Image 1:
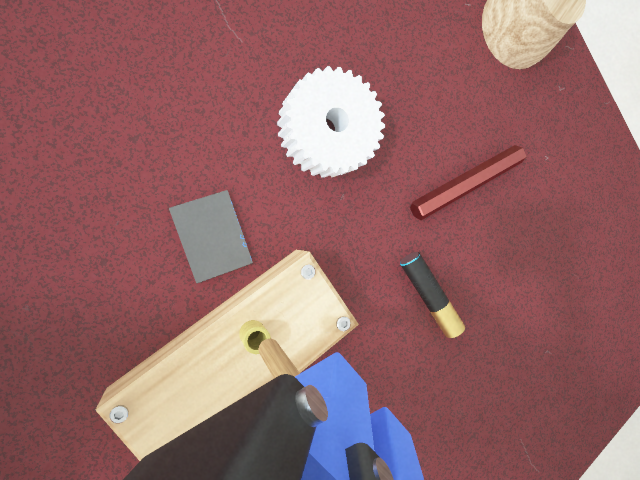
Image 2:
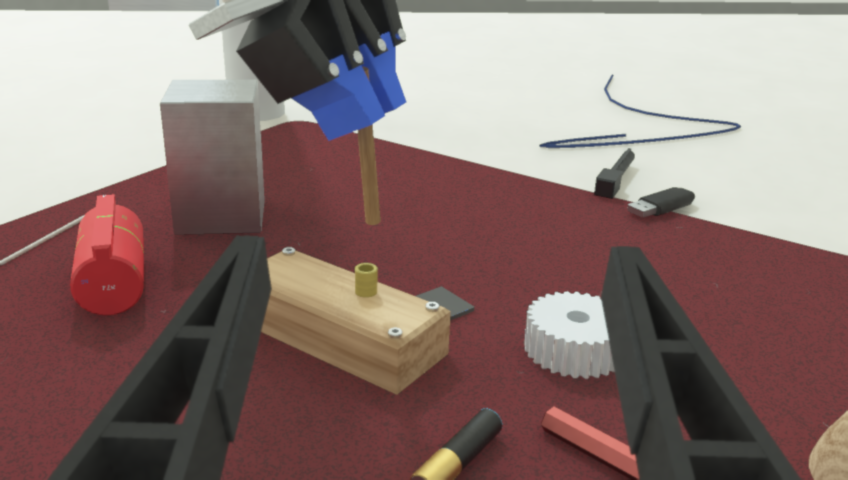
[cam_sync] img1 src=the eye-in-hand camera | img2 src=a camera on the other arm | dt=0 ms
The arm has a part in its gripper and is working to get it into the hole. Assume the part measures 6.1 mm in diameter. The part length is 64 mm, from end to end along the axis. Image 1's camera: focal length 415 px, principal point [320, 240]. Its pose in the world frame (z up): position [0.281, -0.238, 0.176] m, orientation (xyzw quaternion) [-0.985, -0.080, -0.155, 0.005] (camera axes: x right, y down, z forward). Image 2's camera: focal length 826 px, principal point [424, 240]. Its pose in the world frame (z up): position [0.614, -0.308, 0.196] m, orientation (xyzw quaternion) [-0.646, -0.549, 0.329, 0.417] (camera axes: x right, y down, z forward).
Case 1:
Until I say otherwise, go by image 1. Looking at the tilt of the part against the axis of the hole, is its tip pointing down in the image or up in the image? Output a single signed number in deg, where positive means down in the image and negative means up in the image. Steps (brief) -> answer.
Tip at [268, 348]
10 mm back along its center line: [277, 361]
If it were straight, that would be at [275, 358]
The difference has a component of 3.6 px down in the image
At about 3.66 px/mm, that's 3.6 / 3.66 = 1.0 mm
Its back end leans asin(1.0 / 10) = 6° that way, so its tip points up in the image
Final answer: -6
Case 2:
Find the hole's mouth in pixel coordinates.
[257, 340]
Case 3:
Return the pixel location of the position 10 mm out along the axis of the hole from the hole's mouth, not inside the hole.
[262, 348]
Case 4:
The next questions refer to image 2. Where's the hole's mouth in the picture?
[366, 267]
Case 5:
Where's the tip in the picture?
[373, 221]
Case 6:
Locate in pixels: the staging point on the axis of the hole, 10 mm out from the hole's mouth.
[366, 246]
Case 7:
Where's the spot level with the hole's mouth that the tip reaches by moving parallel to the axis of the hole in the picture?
[372, 266]
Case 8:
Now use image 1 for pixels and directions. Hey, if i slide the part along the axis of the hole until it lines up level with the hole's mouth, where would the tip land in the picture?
[257, 332]
